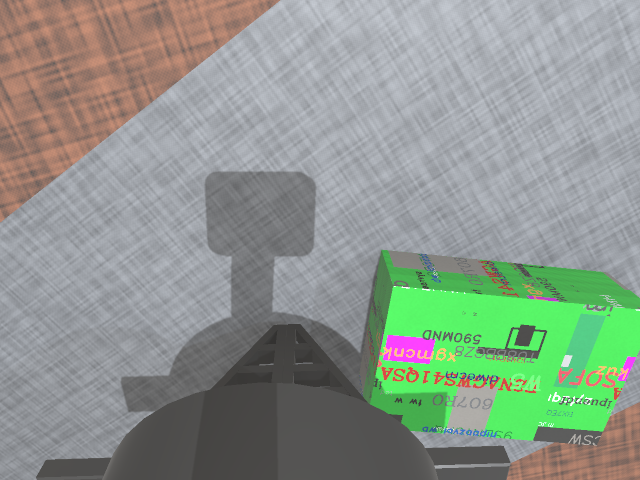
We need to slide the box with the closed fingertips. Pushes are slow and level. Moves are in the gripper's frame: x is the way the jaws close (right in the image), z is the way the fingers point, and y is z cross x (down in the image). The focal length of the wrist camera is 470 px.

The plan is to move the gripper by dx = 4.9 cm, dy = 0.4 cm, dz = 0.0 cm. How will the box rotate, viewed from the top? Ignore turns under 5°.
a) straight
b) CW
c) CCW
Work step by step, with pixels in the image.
The push goes from (287, 329) to (415, 333).
In the image, it goes mostly right.
The center of mass is at (489, 347). Projected to the push's height, it's at (482, 336).
The push's line passes through the center of mass.
Pushing right, through the center of mass, slides it with almost no turn.
Answer: a
